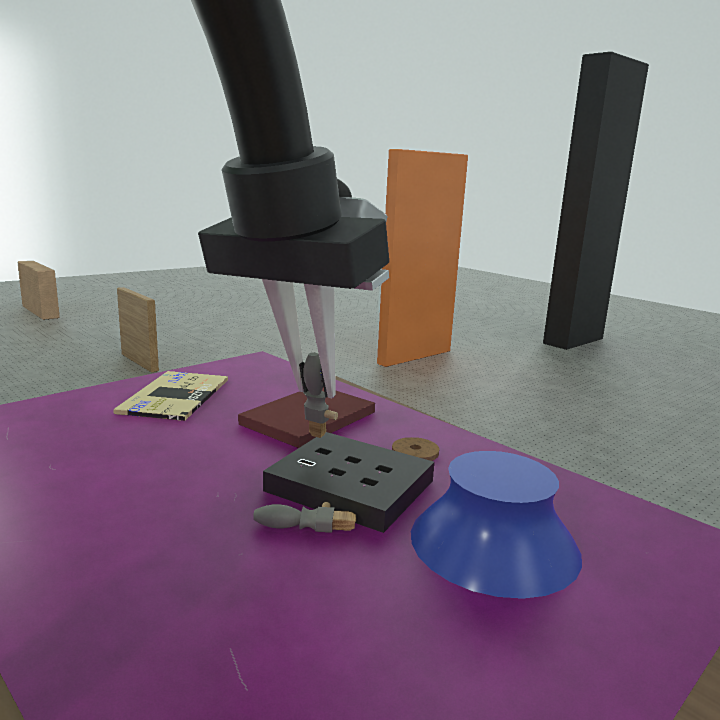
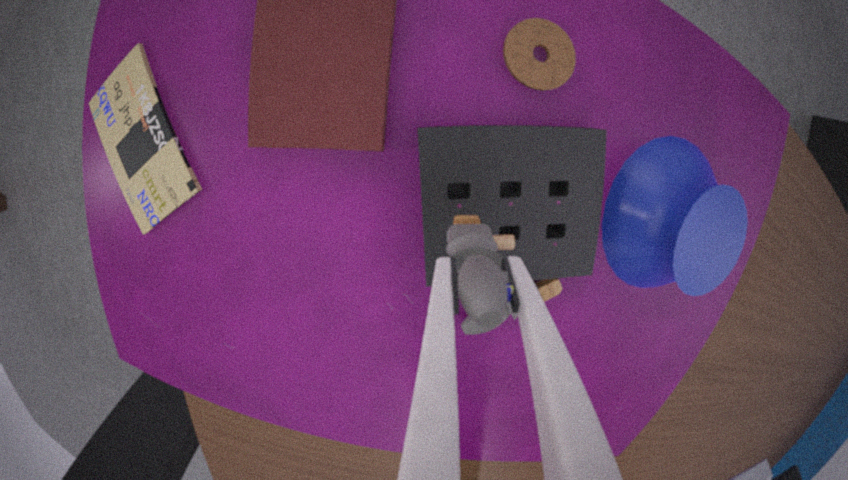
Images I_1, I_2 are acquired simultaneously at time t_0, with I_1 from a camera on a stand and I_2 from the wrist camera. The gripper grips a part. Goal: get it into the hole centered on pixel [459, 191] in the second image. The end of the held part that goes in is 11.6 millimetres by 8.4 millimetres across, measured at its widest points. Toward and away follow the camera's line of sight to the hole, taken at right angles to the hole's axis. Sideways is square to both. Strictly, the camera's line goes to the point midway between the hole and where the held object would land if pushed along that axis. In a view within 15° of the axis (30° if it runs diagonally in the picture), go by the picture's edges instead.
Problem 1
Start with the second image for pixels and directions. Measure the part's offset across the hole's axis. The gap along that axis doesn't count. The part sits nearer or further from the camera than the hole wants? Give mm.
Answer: Further, 9.7 mm.
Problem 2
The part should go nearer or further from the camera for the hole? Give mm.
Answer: Nearer, 9.7 mm.
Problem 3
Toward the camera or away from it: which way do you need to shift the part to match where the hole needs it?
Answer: Toward
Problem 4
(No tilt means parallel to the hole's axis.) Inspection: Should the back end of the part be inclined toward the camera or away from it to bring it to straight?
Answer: The back end should be inclined 6° toward the camera.
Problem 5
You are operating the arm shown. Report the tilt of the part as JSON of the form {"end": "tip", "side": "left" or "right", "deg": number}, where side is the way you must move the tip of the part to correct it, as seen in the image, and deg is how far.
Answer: {"end": "tip", "side": "left", "deg": 3}
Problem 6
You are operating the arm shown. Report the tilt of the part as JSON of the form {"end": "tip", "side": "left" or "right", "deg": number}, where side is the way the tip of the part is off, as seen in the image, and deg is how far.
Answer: {"end": "tip", "side": "right", "deg": 3}
